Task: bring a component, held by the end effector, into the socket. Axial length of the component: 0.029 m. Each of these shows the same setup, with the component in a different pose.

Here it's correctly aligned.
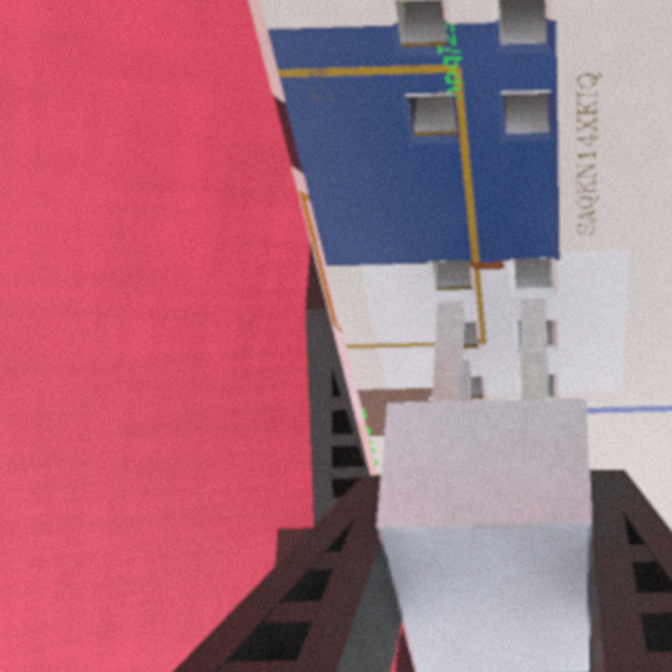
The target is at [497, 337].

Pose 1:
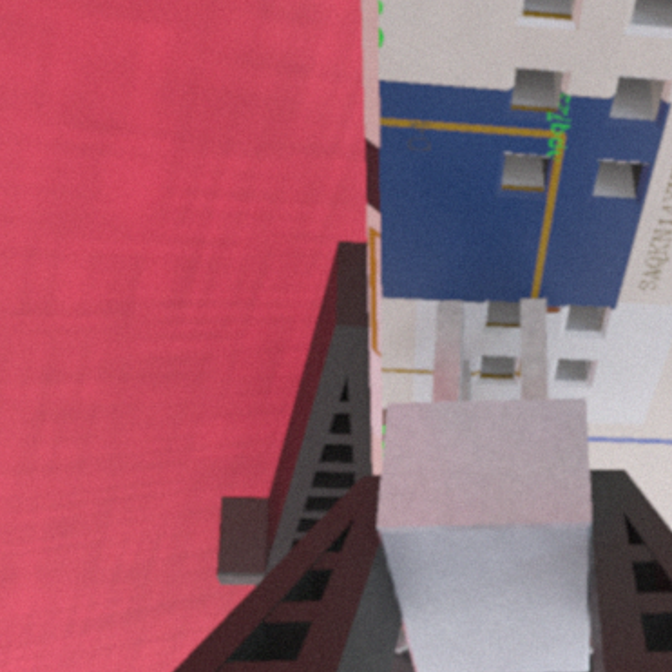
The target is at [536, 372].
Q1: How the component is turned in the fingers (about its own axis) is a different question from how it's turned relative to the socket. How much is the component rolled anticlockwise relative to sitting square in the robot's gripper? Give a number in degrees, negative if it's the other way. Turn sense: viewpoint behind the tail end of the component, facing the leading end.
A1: 0
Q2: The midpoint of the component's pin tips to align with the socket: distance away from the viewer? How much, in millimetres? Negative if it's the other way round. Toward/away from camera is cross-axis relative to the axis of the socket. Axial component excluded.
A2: 2

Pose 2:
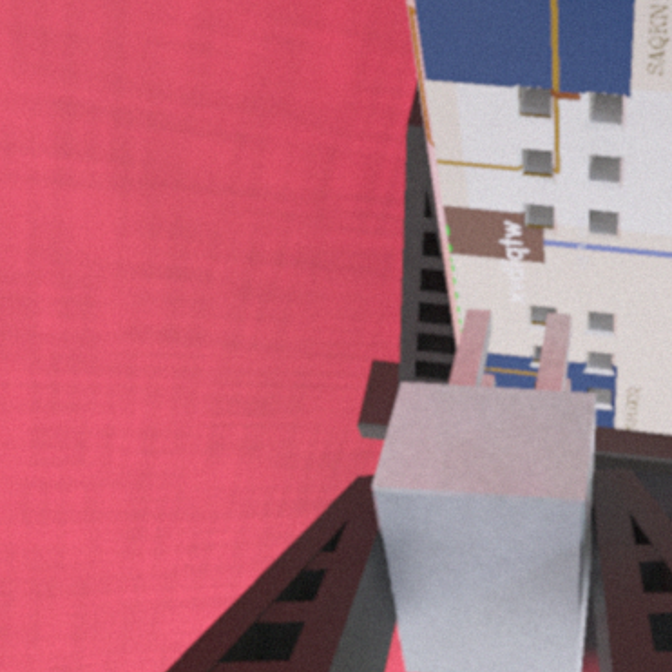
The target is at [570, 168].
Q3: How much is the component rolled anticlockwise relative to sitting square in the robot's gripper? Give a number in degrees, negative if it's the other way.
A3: -1
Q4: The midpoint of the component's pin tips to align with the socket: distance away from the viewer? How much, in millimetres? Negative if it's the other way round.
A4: -2

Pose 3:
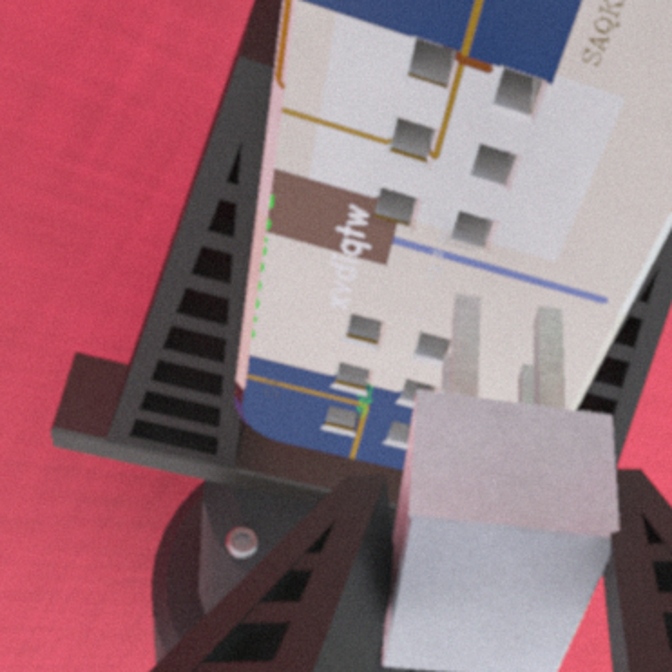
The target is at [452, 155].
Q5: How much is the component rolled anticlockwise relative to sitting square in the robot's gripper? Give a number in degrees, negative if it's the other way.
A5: -13
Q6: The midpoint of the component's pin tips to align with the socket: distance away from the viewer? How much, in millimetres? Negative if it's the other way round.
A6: -16

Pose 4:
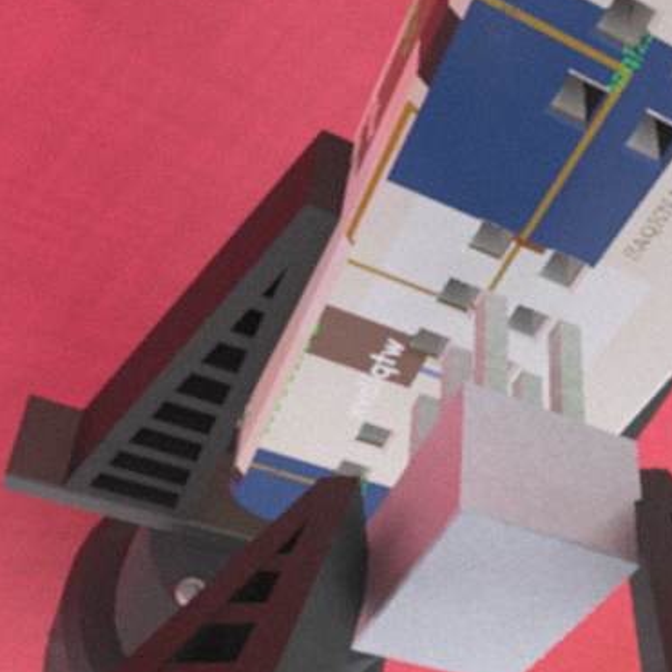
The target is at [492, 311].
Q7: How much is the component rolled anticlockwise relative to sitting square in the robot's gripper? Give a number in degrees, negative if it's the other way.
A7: -30
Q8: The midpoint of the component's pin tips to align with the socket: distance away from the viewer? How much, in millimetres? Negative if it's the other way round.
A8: 0

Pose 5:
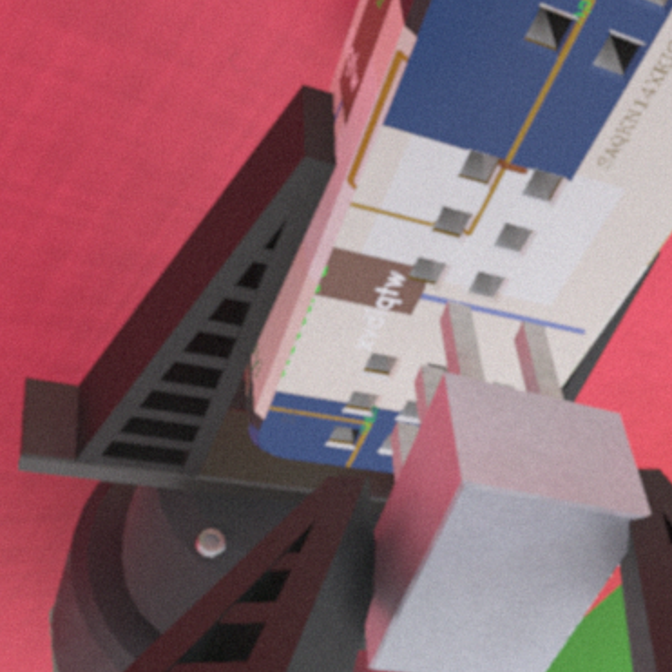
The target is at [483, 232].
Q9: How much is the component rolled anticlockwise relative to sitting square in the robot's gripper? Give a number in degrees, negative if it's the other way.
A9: -25
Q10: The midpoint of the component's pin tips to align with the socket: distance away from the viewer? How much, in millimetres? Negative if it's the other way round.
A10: 4

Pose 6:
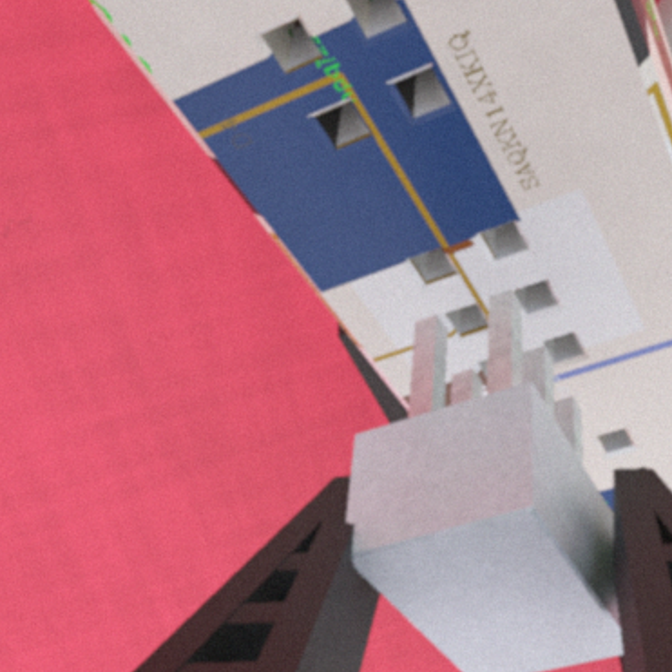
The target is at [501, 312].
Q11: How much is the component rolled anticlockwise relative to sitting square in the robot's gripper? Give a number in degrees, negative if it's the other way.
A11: 21
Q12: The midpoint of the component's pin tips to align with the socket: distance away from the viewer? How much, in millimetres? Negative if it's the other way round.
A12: 0

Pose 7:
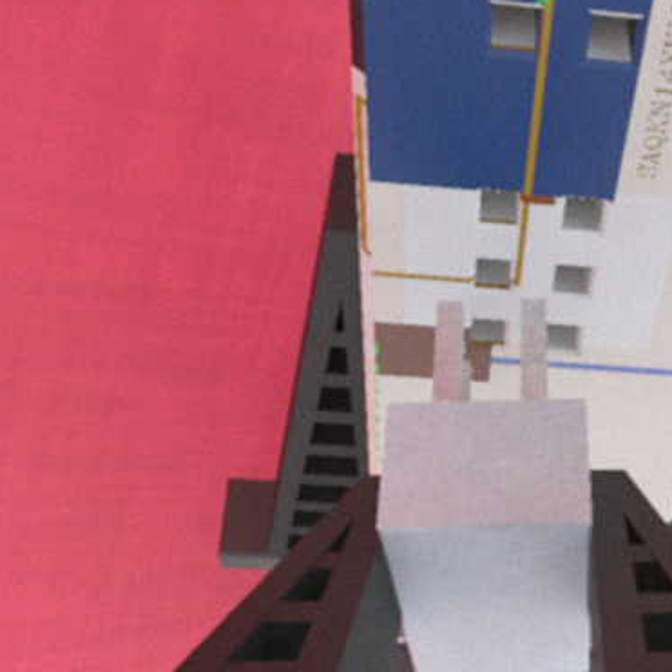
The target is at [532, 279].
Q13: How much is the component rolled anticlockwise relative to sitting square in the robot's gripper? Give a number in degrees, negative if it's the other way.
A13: 0
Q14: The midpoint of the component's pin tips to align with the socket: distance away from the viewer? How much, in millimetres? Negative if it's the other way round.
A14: -6
